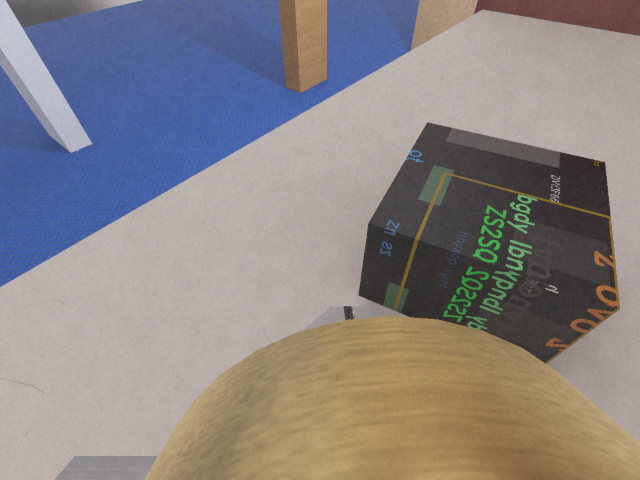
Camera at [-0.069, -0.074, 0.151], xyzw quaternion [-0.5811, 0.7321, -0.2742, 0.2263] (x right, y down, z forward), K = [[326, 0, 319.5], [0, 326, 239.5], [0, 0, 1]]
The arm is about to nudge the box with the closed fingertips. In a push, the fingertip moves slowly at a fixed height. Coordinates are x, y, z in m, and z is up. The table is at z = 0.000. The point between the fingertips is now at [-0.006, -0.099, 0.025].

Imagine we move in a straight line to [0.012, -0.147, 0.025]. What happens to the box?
It slides along with almost no turn.
